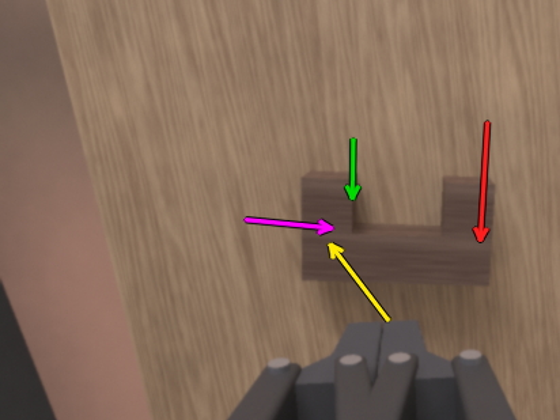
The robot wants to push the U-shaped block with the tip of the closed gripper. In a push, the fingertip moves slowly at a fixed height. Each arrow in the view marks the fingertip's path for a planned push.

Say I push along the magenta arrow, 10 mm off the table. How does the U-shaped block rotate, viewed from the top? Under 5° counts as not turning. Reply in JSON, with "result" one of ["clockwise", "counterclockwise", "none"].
{"result": "none"}

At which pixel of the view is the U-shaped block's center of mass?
(397, 235)

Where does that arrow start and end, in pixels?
From (246, 219) to (330, 228)
